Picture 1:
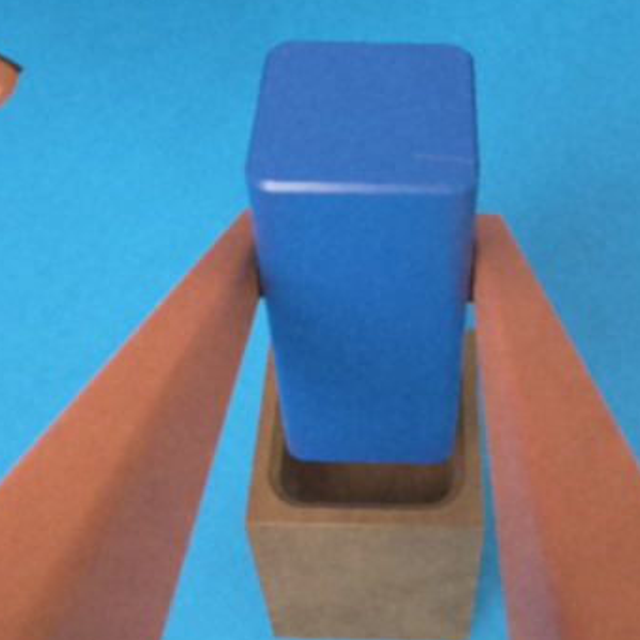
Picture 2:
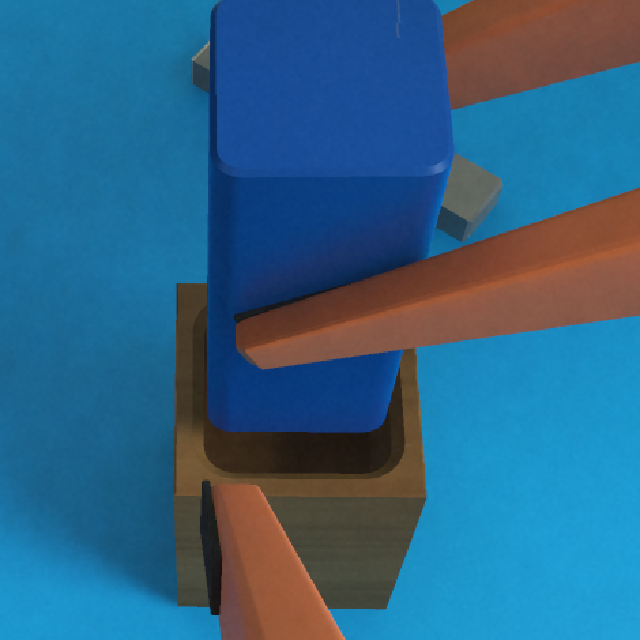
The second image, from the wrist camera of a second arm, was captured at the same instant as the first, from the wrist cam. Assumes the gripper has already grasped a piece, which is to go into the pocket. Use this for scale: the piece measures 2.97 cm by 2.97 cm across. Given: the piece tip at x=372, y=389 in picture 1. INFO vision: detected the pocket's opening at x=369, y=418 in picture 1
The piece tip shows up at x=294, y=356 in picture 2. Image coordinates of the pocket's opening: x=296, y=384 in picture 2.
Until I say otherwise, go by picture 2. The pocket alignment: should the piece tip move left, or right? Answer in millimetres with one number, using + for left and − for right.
-1.0
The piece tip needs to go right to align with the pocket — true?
yes
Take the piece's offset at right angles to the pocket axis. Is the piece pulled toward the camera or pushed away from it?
pushed
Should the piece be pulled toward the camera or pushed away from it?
pulled
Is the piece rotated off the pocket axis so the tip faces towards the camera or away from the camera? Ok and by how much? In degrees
0°
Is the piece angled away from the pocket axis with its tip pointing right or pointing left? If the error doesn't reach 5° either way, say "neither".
neither
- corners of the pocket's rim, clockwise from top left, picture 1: x=293, y=345, x=452, y=348, x=455, y=500, x=275, y=497
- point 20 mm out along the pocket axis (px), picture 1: x=366, y=359
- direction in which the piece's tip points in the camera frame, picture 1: [-0.01, 0.70, 0.72]
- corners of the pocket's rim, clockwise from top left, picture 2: x=204, y=305, x=384, y=305, x=395, y=468, x=203, y=467
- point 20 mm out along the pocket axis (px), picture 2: x=304, y=326
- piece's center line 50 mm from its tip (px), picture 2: x=316, y=175
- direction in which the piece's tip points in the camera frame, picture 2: [0.05, 0.45, 0.89]
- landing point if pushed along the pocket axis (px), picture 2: x=291, y=380
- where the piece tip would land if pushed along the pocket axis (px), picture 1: x=373, y=414
